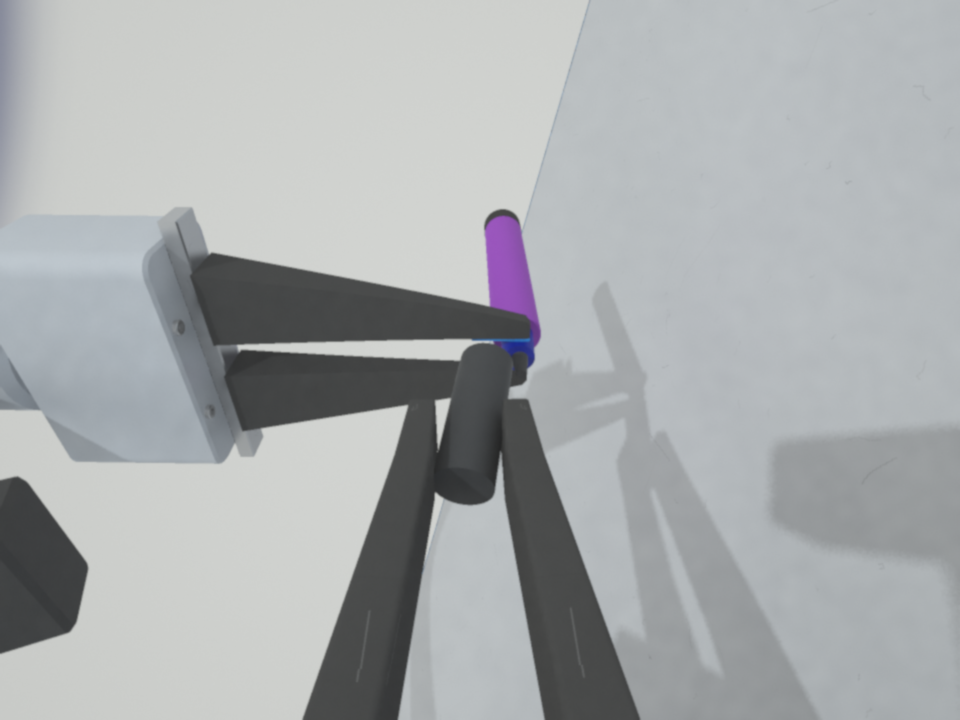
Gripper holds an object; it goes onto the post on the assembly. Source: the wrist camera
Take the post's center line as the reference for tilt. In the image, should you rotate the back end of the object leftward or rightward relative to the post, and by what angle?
Rightward, 9.9°
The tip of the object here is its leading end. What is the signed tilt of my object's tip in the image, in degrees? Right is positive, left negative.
9.9°
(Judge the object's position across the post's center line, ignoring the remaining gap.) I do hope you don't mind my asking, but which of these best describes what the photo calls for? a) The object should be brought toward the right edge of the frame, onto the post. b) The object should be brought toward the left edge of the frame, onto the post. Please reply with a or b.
a
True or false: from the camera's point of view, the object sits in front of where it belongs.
True
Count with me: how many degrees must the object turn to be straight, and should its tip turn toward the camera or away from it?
6.4 degrees, away from the camera.
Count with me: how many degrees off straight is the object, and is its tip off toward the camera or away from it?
6.4 degrees, toward the camera.
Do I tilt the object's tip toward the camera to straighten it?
No.
